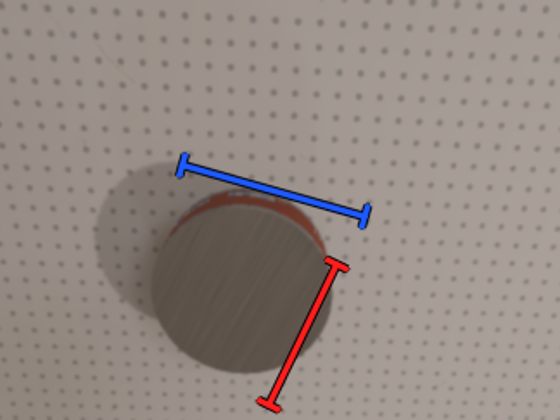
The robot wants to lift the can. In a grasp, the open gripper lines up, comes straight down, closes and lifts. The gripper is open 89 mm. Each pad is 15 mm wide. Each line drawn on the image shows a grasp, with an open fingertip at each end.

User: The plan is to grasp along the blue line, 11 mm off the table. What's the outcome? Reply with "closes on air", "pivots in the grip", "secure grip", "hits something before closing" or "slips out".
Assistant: slips out
